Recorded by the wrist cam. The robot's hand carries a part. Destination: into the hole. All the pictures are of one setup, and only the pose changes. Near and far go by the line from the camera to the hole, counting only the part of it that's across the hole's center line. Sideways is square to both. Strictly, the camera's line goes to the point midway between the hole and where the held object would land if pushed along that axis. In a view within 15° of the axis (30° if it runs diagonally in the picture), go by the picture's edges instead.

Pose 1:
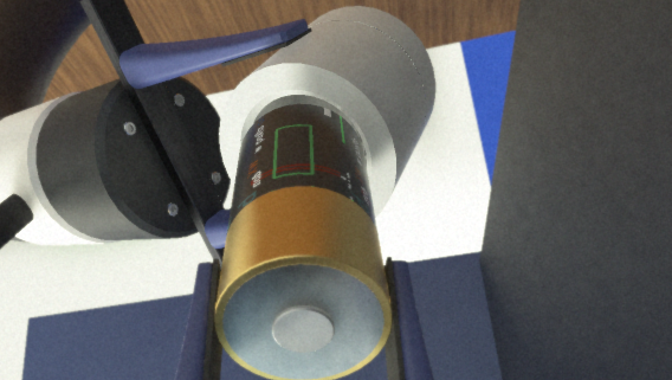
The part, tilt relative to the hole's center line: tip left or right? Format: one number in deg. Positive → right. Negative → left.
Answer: -18
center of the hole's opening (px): (304, 159)
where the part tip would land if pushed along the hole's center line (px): (314, 146)
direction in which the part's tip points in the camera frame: [-0.01, -0.66, 0.75]

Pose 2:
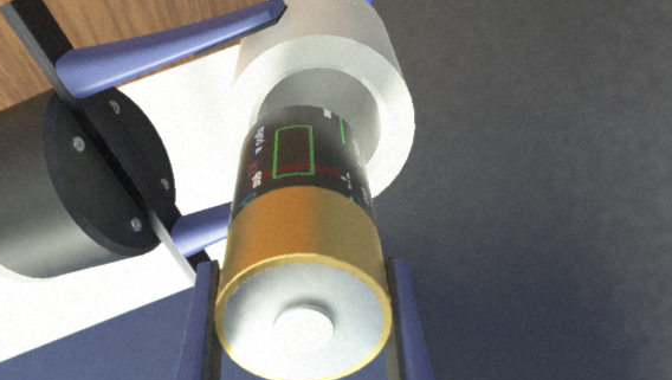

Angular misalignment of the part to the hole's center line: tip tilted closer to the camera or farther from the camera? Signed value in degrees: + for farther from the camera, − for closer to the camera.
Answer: 0

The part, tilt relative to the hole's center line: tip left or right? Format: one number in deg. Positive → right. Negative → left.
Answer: 0
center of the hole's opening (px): (319, 134)
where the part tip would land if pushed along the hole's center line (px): (301, 140)
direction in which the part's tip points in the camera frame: [-0.01, -0.66, 0.75]

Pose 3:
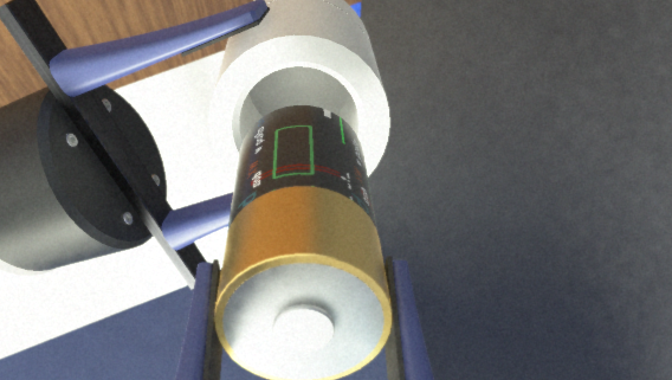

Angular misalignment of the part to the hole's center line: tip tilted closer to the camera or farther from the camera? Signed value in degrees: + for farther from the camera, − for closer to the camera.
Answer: 0

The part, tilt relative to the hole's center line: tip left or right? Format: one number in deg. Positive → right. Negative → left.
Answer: 0
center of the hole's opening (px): (299, 129)
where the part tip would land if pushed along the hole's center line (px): (301, 127)
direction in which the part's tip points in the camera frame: [-0.01, -0.66, 0.75]

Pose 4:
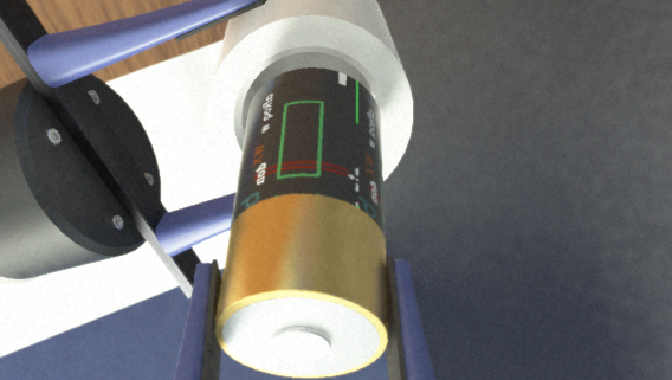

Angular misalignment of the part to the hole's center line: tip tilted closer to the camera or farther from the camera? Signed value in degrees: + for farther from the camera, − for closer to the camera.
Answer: -15

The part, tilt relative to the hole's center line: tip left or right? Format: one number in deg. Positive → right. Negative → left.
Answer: 5
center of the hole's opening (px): (310, 124)
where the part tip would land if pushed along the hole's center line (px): (313, 114)
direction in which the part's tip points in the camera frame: [0.05, -0.83, 0.55]

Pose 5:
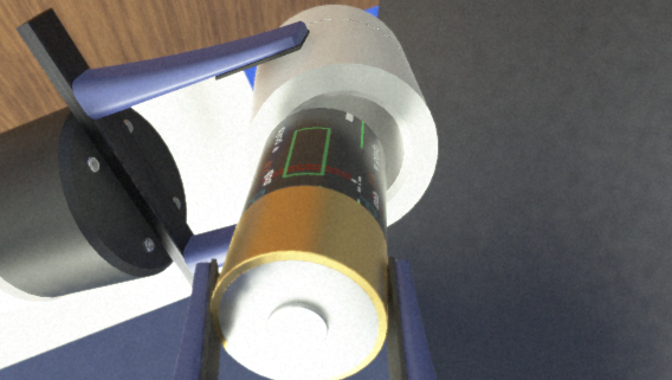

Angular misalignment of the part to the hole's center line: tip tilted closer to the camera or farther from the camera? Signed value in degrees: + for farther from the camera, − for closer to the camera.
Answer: 1

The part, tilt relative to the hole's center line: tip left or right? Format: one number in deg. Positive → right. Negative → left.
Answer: 7
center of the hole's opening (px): (341, 160)
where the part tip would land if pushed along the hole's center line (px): (321, 153)
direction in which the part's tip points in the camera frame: [0.10, -0.64, 0.76]
